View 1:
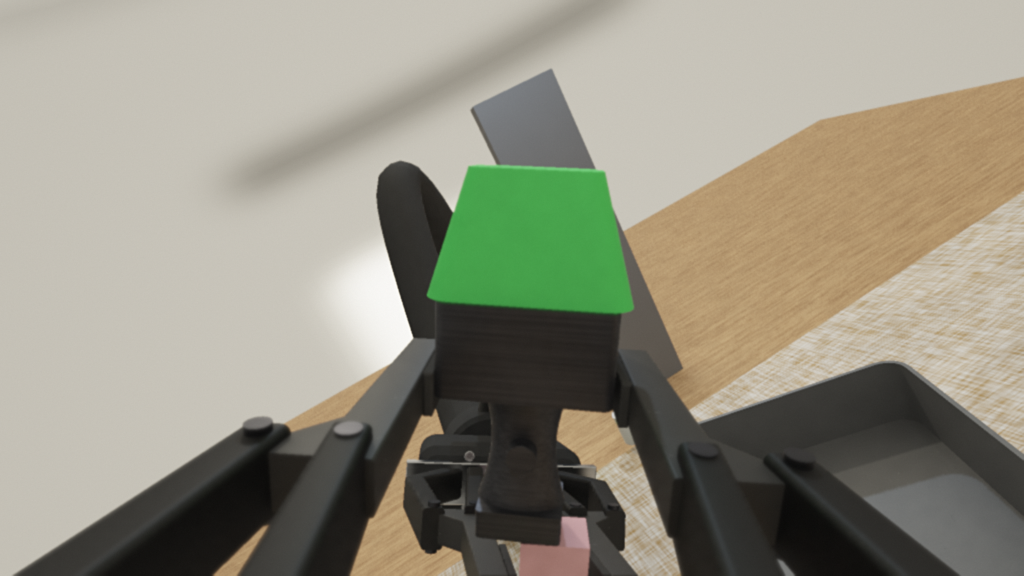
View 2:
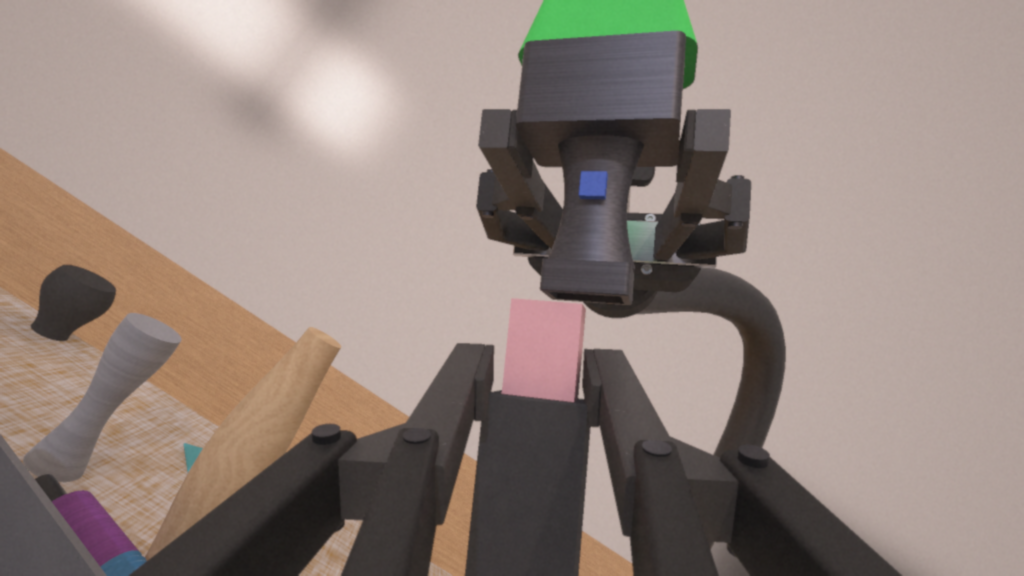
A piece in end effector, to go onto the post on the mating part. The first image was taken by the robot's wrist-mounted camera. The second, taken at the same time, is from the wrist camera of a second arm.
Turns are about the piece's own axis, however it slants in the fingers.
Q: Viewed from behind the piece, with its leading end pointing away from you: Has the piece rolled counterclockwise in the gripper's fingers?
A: no
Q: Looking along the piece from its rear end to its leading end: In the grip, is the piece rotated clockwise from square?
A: yes
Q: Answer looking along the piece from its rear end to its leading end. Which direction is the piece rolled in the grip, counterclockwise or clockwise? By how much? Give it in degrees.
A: clockwise, 4°
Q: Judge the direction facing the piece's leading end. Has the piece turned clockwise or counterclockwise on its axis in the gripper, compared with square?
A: counterclockwise
